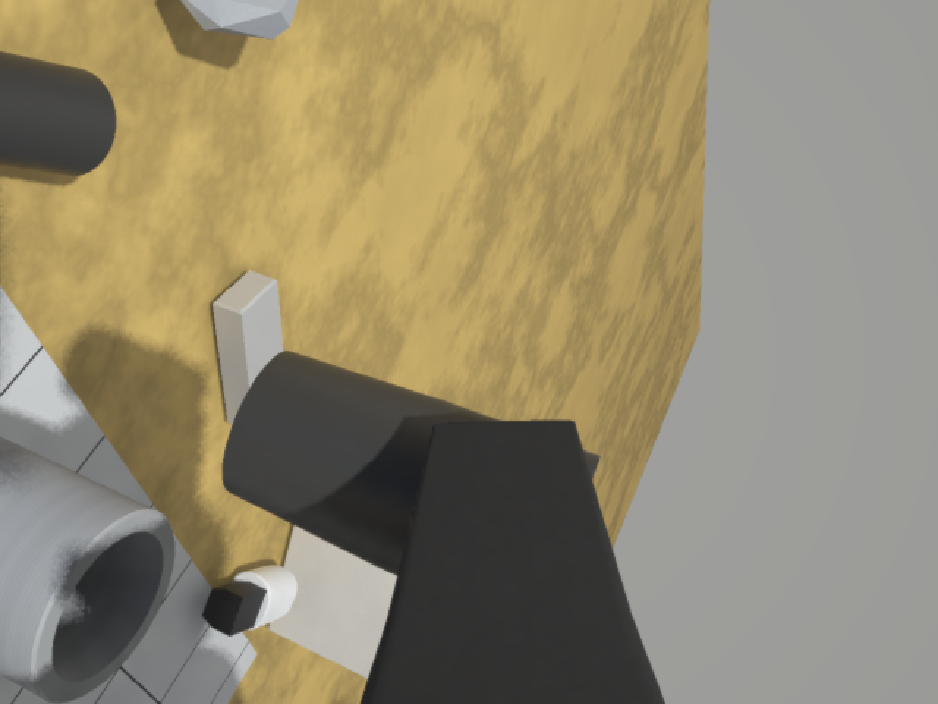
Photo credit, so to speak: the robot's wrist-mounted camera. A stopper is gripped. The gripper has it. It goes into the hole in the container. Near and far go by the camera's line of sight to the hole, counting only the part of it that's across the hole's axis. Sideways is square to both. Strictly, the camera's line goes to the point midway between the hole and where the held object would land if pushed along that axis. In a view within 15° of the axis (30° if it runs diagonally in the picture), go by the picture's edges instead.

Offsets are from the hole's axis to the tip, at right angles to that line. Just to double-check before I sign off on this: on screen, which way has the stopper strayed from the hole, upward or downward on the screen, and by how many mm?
Upward, 27.0 mm

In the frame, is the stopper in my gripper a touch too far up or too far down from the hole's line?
up

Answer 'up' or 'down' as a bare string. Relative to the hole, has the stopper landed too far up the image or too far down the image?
up

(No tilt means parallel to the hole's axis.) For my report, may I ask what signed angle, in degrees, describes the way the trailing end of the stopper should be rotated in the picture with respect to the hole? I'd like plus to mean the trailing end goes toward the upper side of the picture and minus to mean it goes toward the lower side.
-2°

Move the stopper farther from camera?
Yes

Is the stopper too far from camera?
No

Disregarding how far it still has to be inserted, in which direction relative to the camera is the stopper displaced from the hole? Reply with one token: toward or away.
toward

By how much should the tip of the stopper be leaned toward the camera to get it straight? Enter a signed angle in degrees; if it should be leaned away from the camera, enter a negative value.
-7°

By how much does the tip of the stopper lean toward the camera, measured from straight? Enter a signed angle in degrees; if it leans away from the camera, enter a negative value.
7°
